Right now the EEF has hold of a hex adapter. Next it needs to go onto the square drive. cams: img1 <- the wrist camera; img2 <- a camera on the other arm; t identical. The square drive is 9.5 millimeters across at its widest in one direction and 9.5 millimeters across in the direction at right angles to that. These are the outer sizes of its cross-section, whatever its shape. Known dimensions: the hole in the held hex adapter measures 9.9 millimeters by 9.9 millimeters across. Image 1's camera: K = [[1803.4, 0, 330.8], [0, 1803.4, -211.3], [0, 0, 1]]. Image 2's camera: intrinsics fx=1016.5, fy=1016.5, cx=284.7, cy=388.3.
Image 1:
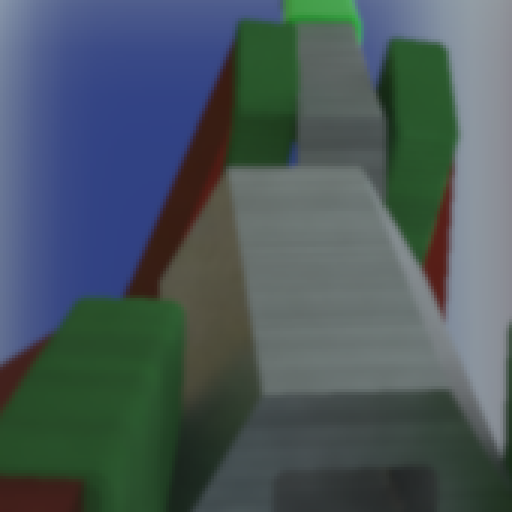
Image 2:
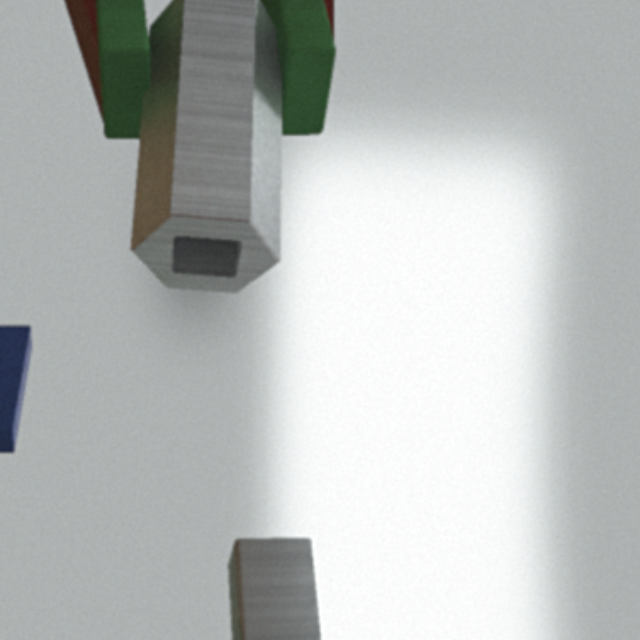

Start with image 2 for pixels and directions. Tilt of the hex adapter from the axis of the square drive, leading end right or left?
Left
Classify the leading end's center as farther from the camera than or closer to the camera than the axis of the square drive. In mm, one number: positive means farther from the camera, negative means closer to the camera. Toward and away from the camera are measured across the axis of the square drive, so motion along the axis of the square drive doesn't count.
-0.5
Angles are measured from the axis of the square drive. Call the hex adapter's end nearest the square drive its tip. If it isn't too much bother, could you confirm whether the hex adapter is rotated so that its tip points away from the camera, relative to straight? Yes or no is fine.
Yes
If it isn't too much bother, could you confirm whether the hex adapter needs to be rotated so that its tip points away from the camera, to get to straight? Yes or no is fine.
No
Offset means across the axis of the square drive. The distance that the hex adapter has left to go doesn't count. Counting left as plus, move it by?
-5.9 mm
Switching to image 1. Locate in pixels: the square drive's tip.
[342, 160]
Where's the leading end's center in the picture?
[292, 277]
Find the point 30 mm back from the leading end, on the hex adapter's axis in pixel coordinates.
[329, 437]
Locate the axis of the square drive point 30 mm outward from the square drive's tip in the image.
[354, 229]
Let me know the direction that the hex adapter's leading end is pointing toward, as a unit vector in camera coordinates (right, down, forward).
[-0.10, -0.09, 0.99]
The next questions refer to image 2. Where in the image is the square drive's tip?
[268, 552]
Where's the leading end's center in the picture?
[206, 257]
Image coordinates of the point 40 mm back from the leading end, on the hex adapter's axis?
[215, 54]
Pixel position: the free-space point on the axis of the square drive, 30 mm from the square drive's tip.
[253, 351]
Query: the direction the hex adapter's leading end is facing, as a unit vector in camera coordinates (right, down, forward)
[0.00, 0.89, -0.45]
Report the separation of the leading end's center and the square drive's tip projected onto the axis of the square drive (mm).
46.6 mm
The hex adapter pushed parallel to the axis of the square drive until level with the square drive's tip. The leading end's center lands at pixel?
[221, 554]
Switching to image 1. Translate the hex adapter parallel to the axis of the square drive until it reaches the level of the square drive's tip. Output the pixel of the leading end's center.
[288, 158]
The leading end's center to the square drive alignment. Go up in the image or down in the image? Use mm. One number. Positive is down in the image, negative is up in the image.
0.3
